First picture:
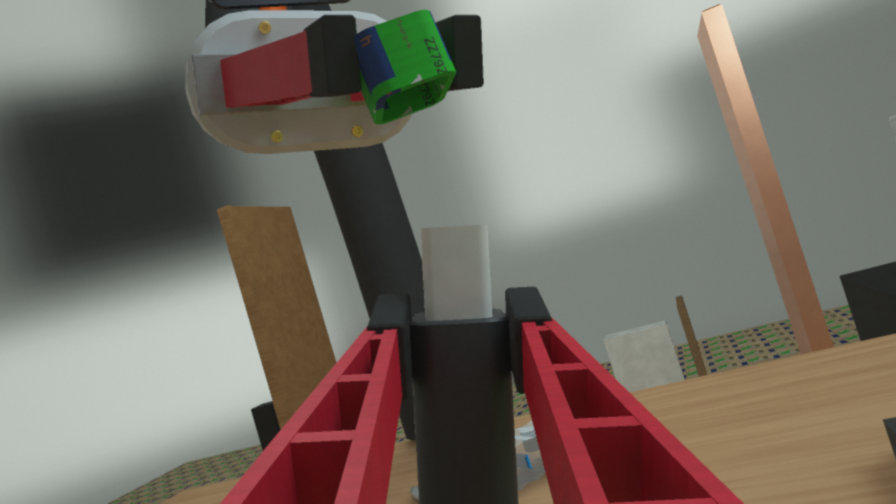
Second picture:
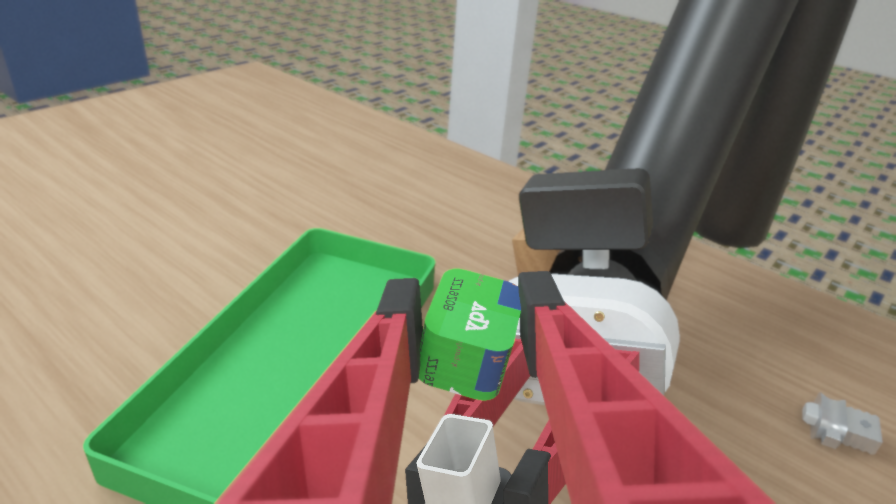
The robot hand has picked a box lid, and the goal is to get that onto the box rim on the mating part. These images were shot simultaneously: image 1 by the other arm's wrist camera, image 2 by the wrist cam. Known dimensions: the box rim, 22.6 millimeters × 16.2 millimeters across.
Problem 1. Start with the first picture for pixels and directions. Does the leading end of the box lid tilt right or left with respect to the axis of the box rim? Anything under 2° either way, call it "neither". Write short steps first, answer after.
Leading end at (413, 100)
10 mm back along its center line: (398, 64)
If it were straight, that would be at (411, 61)
The difference has a component of 12.9 px left
At about 3.86 px/mm, that's 12.9 / 3.86 = 3.3 mm
Its back end leans asin(3.3 / 10) = 19° that way, so its leading end points right
Answer: Right

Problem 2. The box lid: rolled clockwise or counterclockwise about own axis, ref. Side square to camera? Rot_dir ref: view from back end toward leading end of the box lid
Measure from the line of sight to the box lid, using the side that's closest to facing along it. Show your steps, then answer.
Across its leading end, its midline runs from (375, 114) to (450, 86)
Square to the camera, that would run from (376, 116) to (451, 84)
So it's rolled about 12° counterclockwise
Answer: Counterclockwise

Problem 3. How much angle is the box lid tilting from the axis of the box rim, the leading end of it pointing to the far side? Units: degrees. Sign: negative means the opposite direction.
-1

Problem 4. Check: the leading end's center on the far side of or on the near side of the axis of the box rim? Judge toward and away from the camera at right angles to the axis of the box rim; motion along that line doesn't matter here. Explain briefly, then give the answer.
The first picture: leading end at (413, 100), box rim at (454, 228)
The second picture: leading end at (464, 355), box rim at (455, 443)
Let g be the gap along the axis, d the offset away from the first picture's camera, and s the offset to the right in the first picture
s ≈ -8.6 mm
In the first picture it looks 33.7 mm out along the axis: 1.0 g - 0.04 d = 33.7
In the second picture it looks 20.6 mm out along the axis: 0.74 g - 0.6 d + 0.32 s = 20.6
Solving: g = 33.8 mm, d = 2.8 mm
Answer: Far side

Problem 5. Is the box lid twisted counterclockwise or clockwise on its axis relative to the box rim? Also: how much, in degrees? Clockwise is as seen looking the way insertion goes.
10° counterclockwise

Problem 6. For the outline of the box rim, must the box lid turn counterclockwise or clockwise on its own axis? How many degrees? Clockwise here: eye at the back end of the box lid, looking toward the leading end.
10° clockwise

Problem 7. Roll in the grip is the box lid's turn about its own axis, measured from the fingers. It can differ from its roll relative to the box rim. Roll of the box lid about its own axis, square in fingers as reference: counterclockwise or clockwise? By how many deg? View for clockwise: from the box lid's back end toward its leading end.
13° clockwise
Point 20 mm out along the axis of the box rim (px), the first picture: (449, 149)
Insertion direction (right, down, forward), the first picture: [0.05, 1.00, 0.00]
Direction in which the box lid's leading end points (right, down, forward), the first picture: [0.38, 0.92, -0.01]
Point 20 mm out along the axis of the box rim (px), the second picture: (445, 388)
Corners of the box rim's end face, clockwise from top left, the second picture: (444, 413), (494, 421), (467, 477), (413, 466)
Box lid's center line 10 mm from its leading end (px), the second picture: (471, 326)
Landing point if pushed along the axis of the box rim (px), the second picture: (480, 454)
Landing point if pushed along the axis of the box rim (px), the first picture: (420, 230)

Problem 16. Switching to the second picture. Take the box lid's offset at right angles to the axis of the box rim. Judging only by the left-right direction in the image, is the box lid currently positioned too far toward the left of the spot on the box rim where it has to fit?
No
